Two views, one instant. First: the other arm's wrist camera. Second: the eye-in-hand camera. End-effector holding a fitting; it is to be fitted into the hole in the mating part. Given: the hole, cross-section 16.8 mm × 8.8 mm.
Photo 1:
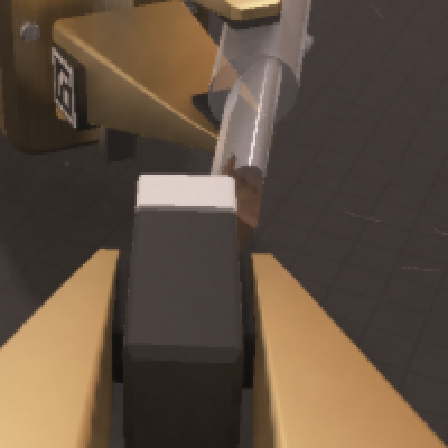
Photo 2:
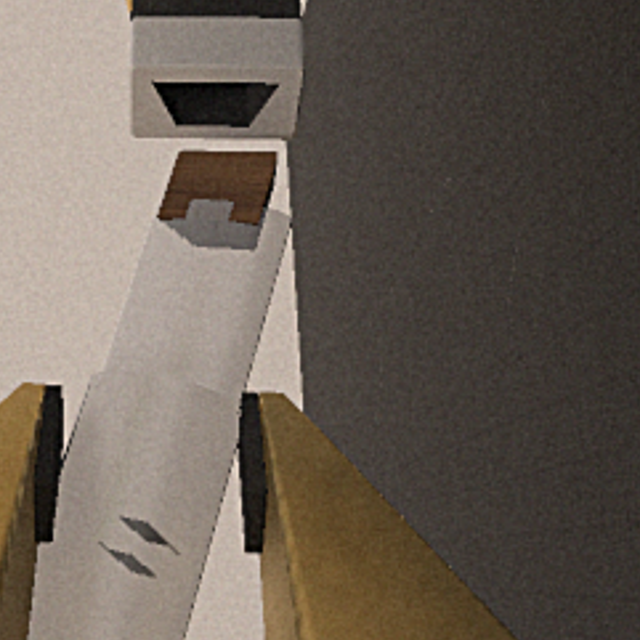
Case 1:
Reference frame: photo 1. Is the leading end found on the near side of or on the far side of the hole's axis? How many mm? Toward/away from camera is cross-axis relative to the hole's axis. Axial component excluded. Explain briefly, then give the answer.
Photo 1: leading end at [225, 235], hole at [185, 235]
Photo 2: leading end at [237, 165], hole at [214, 104]
Let g be the gap along the axis, d the offset away from photo 1's camera, and s the offset to the right in photo 1
s ≈ 6.4 mm
In photo 1 it looks 0.1 mm out along the axis: 0.57 g - 0.82 d + 0.03 s = 0.1
In photo 2 it looks 8.2 mm out along the axis: 0.74 g + 0.06 d + 0.67 s = 8.2
Solving: g = 5.0 mm, d = 3.6 mm
Final answer: Far side, 3.6 mm
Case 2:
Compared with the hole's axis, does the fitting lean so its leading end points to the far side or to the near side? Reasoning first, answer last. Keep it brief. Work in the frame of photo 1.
Leading end at [225, 235]
50 mm back along its center line: [261, 42]
If it were straight, that would be at [220, 95]
The difference has a component of 57.6 px to the near side
At about 4.51 px/mm, that's 57.6 / 4.51 = 12.8 mm
Its rear end leans asin(12.8 / 50) = 15° that way, so its leading end points to the far side
Final answer: Far side
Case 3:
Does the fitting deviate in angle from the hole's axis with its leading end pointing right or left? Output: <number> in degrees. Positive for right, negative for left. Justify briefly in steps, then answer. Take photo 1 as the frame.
Leading end at [225, 235]
50 mm back along its center line: [261, 42]
If it were straight, that would be at [220, 95]
The difference has a component of 40.7 px right
At about 5.06 px/mm, that's 40.7 / 5.06 = 8.0 mm
Its rear end leans asin(8.0 / 50) = 9° that way, so its leading end points left
Final answer: -9
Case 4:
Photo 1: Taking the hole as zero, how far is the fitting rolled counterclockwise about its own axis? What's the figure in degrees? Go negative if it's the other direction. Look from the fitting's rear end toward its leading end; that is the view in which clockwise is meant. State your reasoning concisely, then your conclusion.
Across its leading end, its midline runs from [206, 228] to [244, 243]
Matched to the hole, that would run from [204, 233] to [246, 238]
So it's rolled about 22° counterclockwise
Final answer: 22
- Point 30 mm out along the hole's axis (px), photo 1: [187, 141]
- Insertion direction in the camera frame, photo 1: [-0.09, 0.49, -0.87]
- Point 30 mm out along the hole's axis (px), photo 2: [216, 291]
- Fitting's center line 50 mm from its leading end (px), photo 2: [129, 515]
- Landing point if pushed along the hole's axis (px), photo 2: [236, 137]
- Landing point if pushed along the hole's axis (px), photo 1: [225, 253]
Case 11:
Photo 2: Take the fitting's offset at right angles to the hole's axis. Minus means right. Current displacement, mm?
-2.9 mm
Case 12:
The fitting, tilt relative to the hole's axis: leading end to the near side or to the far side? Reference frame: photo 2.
Near side
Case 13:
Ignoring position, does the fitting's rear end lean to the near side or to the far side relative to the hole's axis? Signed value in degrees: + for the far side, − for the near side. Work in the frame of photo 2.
8
